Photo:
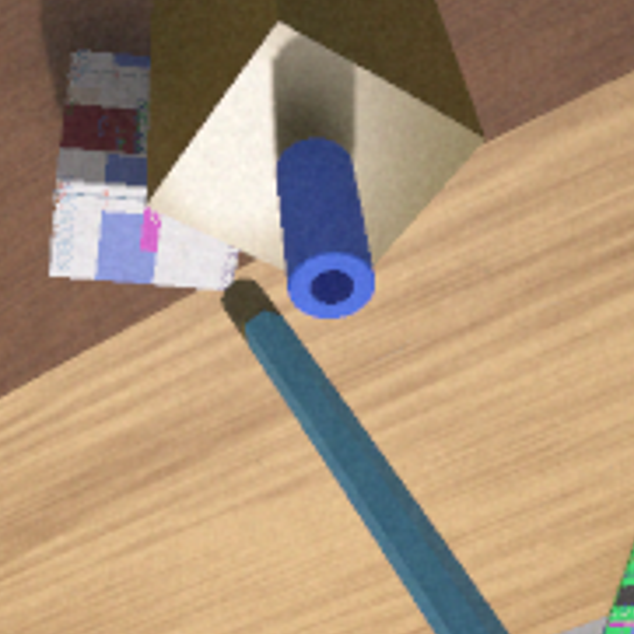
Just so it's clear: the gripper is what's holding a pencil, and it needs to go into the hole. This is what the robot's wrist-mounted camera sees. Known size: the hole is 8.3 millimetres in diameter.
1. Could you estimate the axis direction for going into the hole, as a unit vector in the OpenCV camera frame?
[-0.02, -0.76, 0.65]
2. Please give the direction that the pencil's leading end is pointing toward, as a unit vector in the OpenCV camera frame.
[-0.30, -0.59, 0.75]
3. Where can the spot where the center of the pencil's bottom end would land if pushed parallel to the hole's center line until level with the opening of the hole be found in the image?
[237, 249]
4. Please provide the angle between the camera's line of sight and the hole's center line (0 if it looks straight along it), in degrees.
40°
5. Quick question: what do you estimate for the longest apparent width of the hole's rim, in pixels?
45 px
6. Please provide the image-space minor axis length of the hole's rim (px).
34 px
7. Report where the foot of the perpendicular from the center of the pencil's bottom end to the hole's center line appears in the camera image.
[338, 332]
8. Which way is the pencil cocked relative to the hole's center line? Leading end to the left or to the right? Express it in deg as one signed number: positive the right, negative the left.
-17
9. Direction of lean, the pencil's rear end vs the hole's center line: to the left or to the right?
Right
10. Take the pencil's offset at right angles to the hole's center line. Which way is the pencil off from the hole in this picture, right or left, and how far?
Left, 16.3 mm
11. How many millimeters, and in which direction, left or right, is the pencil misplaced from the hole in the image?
16.3 mm, left
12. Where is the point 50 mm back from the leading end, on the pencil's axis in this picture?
[352, 457]
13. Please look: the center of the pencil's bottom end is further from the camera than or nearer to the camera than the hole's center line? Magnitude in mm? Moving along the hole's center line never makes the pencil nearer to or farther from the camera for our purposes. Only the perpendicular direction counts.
Nearer, 11.0 mm
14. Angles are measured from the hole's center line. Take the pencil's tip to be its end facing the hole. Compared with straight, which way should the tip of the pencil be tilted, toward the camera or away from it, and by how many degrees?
Toward the camera, 9°
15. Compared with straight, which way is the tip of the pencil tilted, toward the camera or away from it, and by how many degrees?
Away from the camera, 9°
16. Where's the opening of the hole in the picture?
[331, 287]
